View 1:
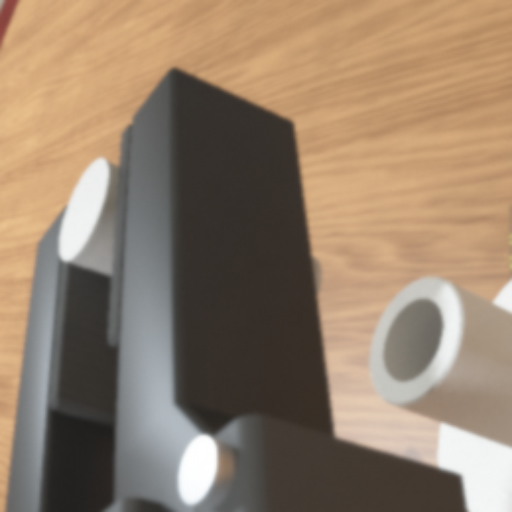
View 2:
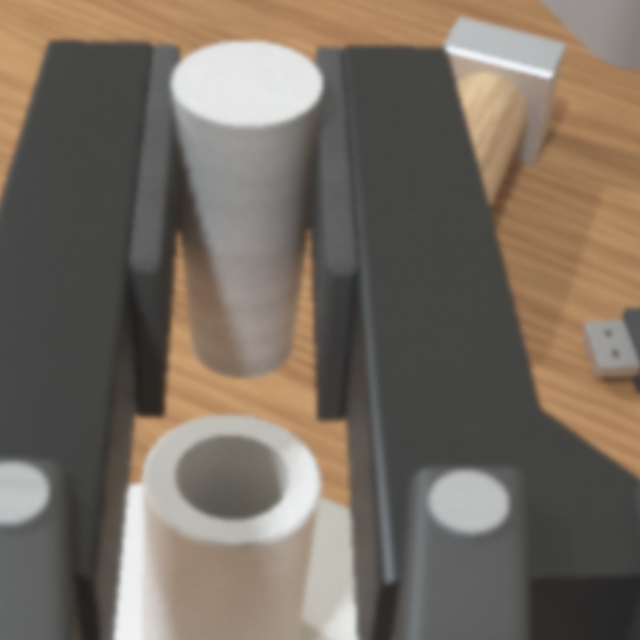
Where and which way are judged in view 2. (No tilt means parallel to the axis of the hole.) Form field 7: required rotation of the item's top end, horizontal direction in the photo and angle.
Right, 2°
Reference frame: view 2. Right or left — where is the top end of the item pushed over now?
It is pushed over to the left.
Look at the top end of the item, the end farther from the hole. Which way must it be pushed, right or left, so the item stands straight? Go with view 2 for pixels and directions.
Right
